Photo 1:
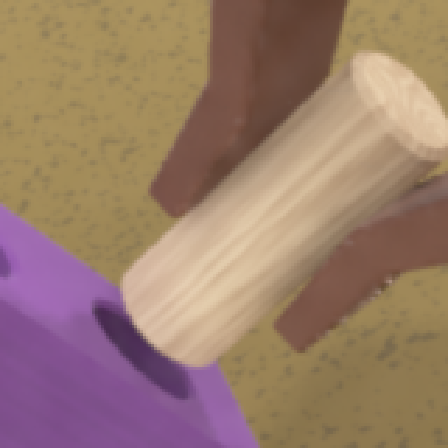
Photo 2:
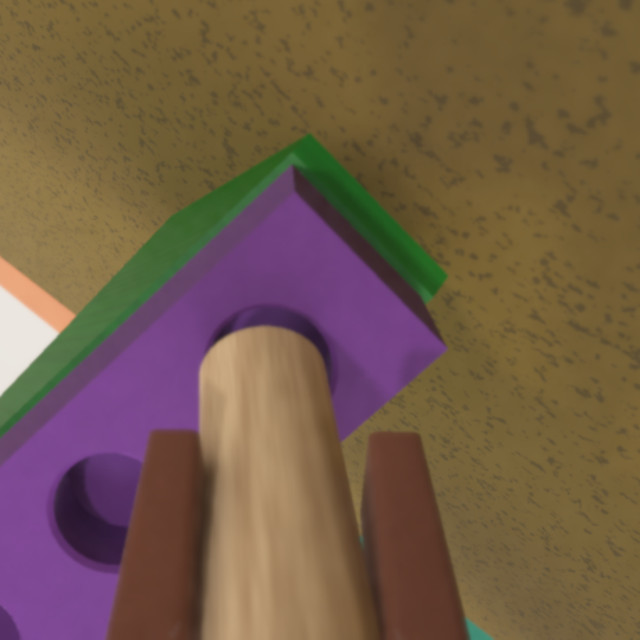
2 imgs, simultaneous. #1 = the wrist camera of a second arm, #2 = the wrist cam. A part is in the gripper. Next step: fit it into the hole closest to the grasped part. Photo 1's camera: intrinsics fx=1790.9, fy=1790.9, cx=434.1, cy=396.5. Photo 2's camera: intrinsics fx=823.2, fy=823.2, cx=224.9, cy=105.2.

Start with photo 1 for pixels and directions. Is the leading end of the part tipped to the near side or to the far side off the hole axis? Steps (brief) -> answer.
If it were straight, the part would be seen about 76° from end-on
It's seen about 57° from end-on
Its back end leans 76 - 57 = 19° to the near side, so its leading end points to the far side
=> far side

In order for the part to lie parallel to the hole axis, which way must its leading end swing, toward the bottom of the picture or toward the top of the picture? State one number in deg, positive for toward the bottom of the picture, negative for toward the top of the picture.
+2

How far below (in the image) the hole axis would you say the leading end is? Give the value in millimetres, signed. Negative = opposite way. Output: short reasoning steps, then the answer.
Leading end at (167, 319), hole at (144, 349)
Gap along the axis ≈ 5.2 mm
Pushed straight in, it lands at (143, 343)
Its miss has a component of 5.6 px toward the top of the picture
Scale that way ≈ 6.81 px/mm
Offset = 5.6 / 6.81 = 0.8 mm
=> -0.8

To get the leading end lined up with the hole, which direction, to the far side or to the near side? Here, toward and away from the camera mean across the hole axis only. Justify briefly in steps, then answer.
Photo 1: leading end at (167, 319), hole at (144, 349)
Photo 2: leading end at (261, 371), hole at (270, 369)
Let g be the gap along the axis, d the offset away from photo 1's camera, and s the offset downward in photo 1
s ≈ -0.8 mm
In photo 1 it looks 5.6 mm out along the axis: 0.96 g + 0.27 d = 5.6
In photo 2 it looks 0.3 mm out along the axis: 0.41 g - 0.89 d - 0.19 s = 0.3
Solving: g = 5.2 mm, d = 2.2 mm
=> near side
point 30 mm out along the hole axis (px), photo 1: (287, 208)
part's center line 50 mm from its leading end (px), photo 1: (398, 109)
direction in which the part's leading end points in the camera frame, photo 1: [-0.69, 0.55, 0.47]
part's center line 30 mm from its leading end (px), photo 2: (281, 555)
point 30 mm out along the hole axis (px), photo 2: (267, 477)
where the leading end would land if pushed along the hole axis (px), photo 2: (262, 356)

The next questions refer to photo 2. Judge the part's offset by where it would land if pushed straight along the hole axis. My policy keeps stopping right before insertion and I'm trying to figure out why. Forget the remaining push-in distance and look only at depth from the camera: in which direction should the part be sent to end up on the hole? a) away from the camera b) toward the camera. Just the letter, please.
a

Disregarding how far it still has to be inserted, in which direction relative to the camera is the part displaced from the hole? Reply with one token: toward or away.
toward
